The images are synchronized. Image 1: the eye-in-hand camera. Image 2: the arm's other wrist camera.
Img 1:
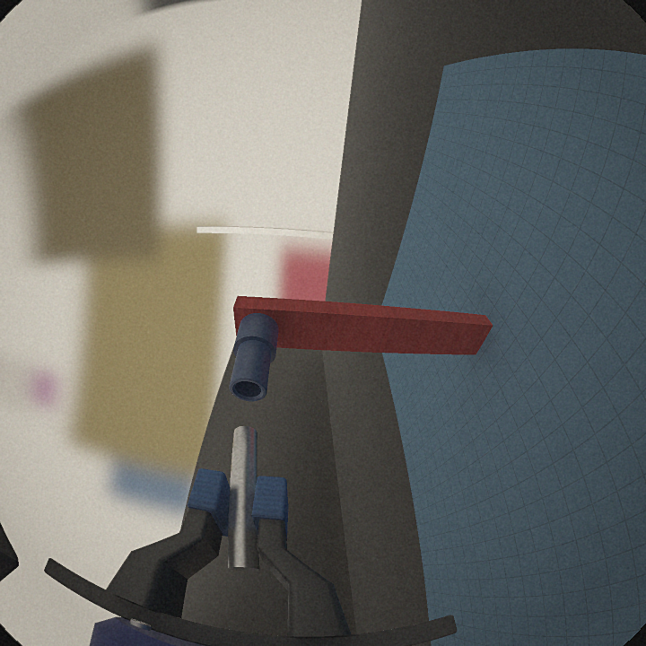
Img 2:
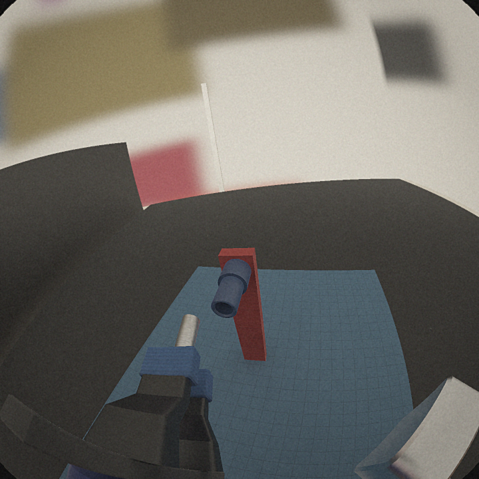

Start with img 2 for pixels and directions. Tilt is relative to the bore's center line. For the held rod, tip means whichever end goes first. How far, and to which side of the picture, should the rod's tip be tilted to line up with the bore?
9° to the right
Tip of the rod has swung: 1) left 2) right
1
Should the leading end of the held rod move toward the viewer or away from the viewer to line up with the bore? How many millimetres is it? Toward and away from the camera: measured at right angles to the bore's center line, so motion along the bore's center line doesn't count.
Toward, 6.1 mm
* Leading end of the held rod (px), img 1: (245, 432)
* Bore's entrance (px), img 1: (247, 391)
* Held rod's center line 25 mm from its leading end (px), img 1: (243, 491)
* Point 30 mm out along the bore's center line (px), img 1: (236, 467)
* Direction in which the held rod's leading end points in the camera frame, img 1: [-0.14, -0.51, 0.85]
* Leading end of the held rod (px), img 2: (191, 319)
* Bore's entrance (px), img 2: (223, 309)
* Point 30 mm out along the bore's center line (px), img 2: (205, 358)
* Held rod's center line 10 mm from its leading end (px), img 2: (187, 335)
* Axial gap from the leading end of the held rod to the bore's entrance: 9.8 mm
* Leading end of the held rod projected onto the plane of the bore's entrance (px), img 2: (197, 306)
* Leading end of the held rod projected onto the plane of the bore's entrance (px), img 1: (248, 412)
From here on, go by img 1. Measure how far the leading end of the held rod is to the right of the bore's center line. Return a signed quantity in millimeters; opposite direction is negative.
+1.5
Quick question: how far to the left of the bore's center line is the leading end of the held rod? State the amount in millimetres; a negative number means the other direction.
-1.5
